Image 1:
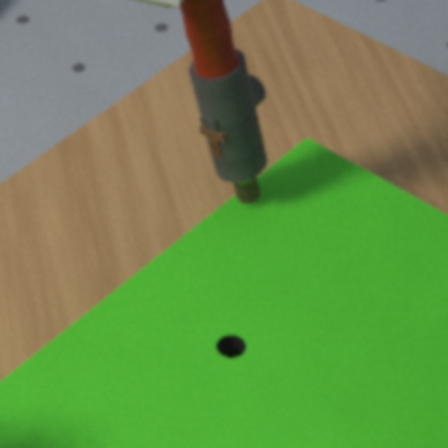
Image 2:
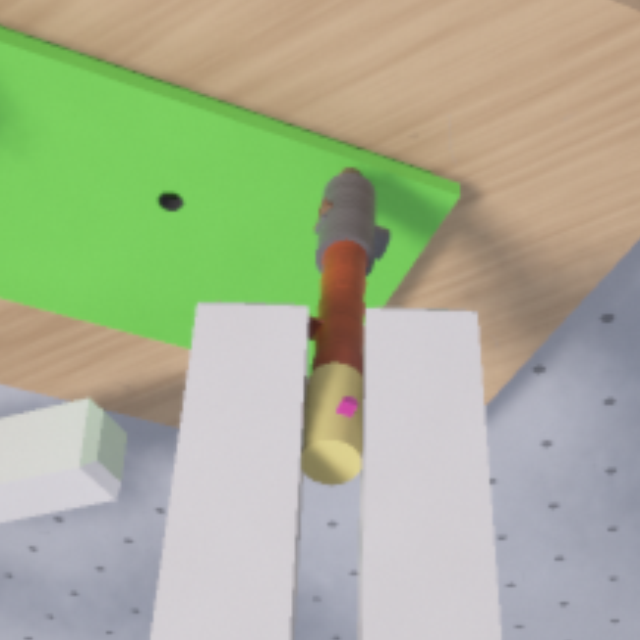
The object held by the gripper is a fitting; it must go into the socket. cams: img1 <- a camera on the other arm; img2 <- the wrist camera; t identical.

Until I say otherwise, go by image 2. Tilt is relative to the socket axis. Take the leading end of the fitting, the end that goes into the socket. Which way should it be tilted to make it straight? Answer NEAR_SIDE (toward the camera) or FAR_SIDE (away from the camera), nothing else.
NEAR_SIDE
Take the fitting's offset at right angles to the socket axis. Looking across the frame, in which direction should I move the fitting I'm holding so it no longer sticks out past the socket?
To the left.
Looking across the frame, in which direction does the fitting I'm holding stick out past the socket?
To the right.
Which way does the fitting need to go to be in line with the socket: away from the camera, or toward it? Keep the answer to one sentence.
It needs to go away from the camera.
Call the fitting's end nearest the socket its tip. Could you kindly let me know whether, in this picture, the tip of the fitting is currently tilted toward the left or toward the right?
The tip is tilted toward the right.
